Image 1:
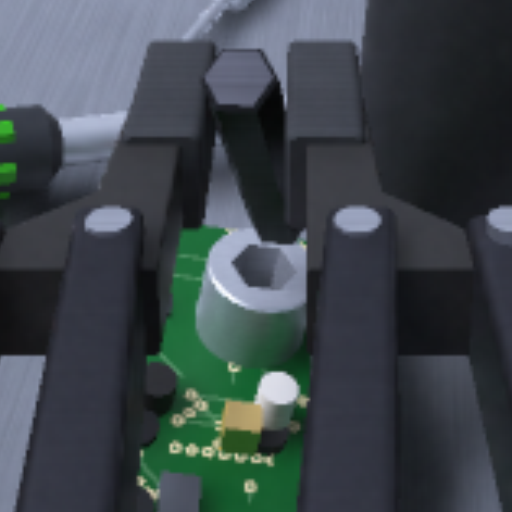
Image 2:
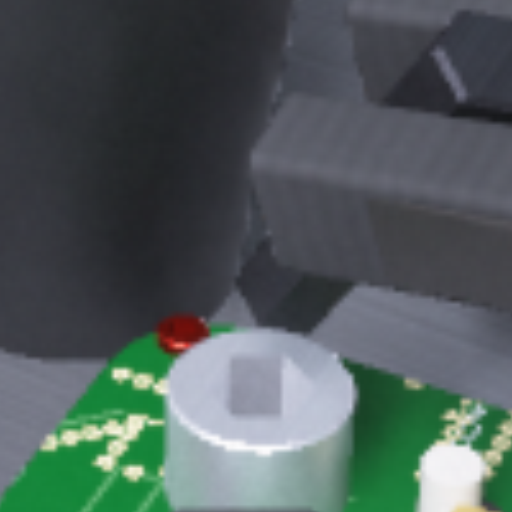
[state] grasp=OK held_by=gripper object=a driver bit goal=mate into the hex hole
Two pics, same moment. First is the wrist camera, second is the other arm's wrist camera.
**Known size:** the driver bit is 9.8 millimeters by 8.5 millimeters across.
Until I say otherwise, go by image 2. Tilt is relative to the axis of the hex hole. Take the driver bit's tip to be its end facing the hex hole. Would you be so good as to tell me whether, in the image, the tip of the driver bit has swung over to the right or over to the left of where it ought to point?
It has swung 18.8° over to the left.
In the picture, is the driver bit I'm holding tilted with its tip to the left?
Yes
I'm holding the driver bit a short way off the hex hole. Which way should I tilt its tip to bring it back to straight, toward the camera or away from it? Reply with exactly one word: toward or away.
toward
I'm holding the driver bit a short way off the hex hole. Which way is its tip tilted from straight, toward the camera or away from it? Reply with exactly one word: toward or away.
away
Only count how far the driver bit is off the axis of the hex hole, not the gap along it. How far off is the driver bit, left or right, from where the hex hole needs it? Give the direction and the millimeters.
1.7 mm right
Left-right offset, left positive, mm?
-1.7 mm
